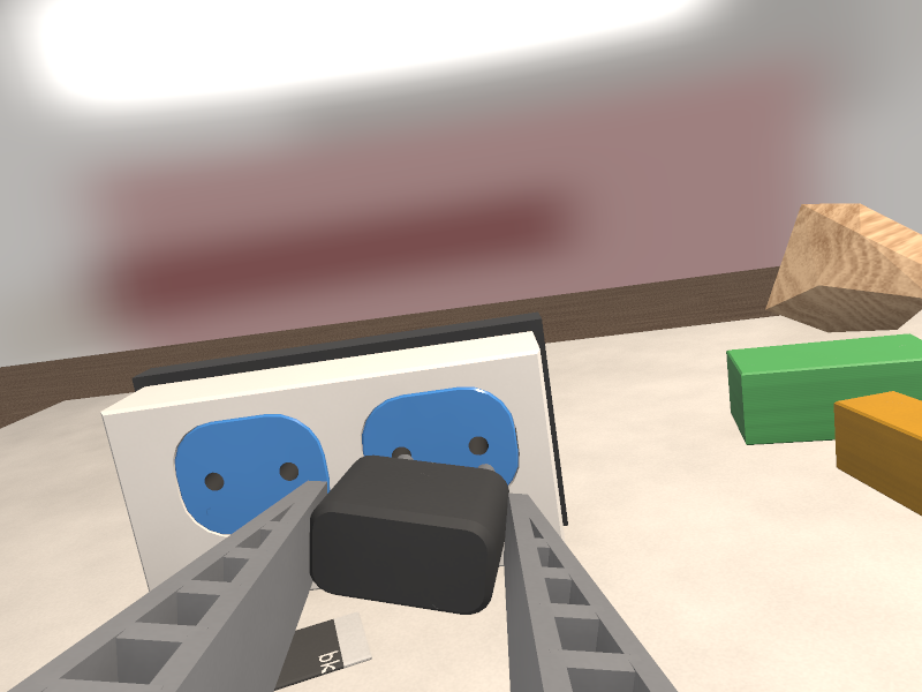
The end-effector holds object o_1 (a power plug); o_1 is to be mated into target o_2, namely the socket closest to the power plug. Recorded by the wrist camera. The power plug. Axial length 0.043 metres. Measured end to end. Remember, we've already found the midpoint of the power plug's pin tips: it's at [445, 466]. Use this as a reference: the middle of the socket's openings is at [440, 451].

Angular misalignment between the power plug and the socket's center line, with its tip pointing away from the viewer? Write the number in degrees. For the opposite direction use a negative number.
-1
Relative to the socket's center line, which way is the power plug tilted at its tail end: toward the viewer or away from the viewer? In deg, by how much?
Away, 1°
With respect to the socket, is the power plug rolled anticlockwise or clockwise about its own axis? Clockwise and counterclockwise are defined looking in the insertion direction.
Clockwise
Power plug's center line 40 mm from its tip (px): [402, 553]
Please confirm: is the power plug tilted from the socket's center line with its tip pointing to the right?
Yes
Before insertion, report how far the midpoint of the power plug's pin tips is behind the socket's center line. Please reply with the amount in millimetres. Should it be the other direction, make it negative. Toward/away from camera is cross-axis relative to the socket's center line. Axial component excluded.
+0.7
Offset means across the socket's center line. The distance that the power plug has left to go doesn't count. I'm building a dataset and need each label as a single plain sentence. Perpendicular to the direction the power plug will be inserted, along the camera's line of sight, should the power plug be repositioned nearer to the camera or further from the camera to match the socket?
It should be repositioned nearer to the camera.
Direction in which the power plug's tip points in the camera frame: [0.17, -0.21, 0.96]
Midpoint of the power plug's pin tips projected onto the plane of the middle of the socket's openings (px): [447, 454]
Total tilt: 9°
